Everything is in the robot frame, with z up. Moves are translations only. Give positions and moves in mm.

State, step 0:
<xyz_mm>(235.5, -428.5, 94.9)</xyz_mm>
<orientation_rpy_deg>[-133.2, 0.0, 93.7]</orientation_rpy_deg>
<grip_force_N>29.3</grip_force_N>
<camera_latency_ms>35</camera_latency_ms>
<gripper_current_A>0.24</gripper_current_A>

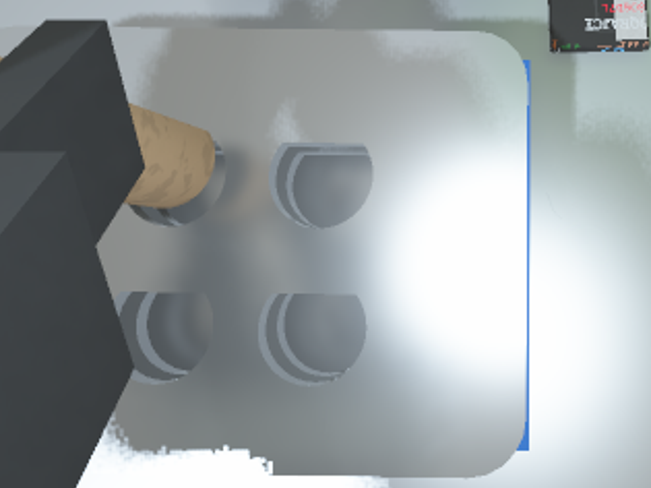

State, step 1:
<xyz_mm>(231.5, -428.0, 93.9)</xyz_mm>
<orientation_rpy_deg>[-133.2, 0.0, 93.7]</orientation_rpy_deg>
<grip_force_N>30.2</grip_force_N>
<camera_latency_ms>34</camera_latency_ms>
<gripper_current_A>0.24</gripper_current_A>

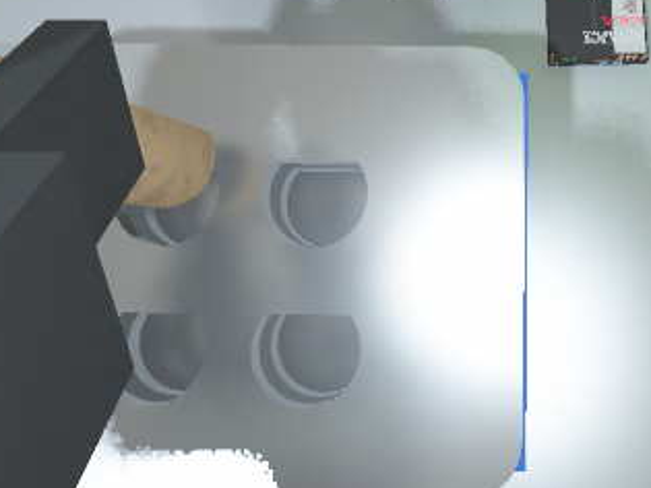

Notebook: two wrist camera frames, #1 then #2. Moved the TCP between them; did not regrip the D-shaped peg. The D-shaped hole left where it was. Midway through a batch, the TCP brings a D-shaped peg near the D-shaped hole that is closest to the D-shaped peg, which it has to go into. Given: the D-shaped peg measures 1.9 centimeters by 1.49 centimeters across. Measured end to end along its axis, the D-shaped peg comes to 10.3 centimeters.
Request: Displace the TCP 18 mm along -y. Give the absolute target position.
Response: (231.5, -446.0, 93.9)
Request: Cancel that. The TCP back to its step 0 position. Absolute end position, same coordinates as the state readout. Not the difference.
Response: (235.5, -428.5, 94.9)
